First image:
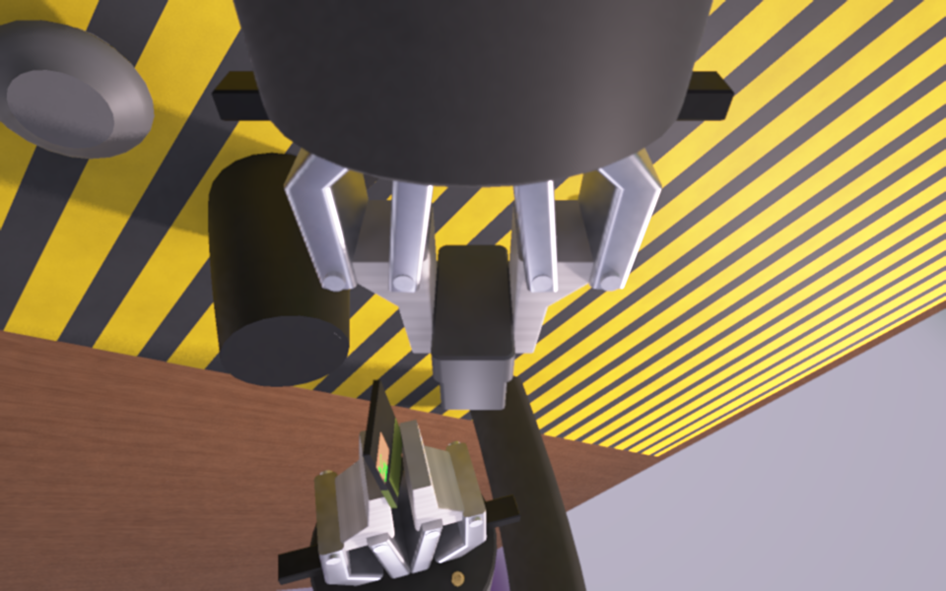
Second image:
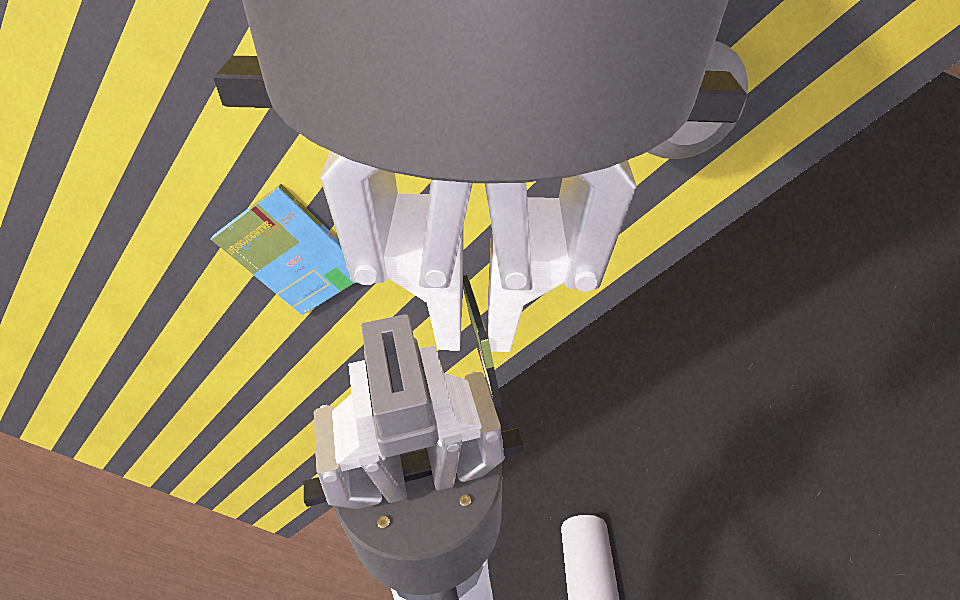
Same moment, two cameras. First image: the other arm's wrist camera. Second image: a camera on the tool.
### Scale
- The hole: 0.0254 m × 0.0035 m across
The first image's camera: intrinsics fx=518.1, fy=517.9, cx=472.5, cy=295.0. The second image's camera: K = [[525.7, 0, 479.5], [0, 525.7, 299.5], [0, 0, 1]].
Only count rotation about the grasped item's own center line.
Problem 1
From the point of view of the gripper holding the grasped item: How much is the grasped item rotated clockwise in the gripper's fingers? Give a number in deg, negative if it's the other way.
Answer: -15
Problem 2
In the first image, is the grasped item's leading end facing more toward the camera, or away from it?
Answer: Toward
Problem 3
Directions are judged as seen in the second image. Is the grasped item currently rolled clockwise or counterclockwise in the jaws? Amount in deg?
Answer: 15° counterclockwise
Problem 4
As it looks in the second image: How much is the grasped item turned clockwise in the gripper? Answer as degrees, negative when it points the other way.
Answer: -15
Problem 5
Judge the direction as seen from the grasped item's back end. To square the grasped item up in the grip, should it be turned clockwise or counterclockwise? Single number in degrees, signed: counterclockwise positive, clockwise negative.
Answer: -15
